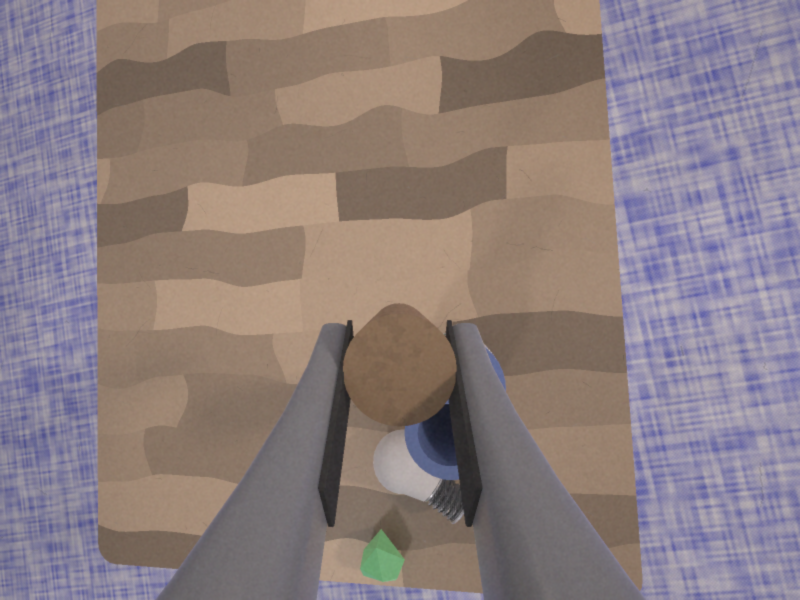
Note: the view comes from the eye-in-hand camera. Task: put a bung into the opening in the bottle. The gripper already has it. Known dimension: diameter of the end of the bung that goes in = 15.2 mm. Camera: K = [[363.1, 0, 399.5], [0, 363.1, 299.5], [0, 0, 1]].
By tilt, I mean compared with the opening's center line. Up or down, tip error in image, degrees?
Up 5°
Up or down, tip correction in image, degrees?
Down 5°
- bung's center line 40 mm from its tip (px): (399, 368)
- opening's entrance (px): (448, 435)
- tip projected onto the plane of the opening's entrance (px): (400, 330)
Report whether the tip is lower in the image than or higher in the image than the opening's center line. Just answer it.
higher
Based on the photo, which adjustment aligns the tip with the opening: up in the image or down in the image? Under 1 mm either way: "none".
down
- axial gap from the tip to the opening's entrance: 3 mm
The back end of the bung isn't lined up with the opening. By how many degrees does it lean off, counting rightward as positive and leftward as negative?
+10°
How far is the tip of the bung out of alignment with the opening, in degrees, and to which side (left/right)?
10 degrees, left
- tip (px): (398, 331)
